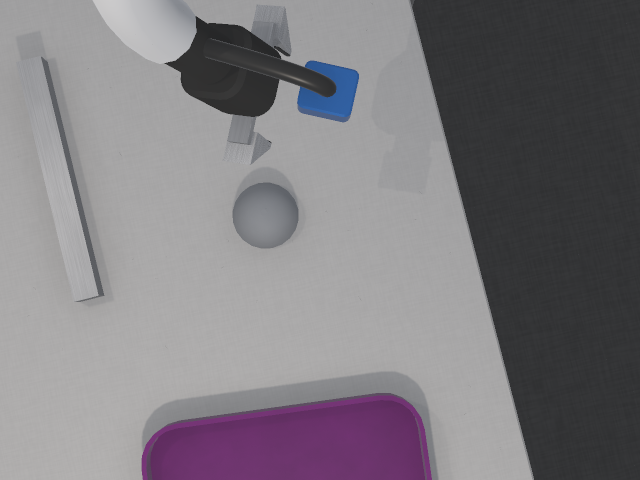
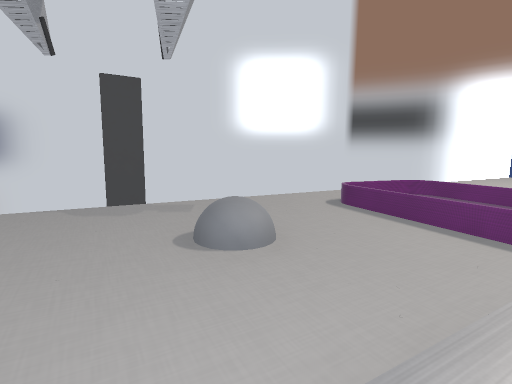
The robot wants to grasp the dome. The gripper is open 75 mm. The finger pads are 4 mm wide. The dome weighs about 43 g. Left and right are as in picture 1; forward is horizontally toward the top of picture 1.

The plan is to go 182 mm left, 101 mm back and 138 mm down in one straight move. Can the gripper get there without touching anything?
No.
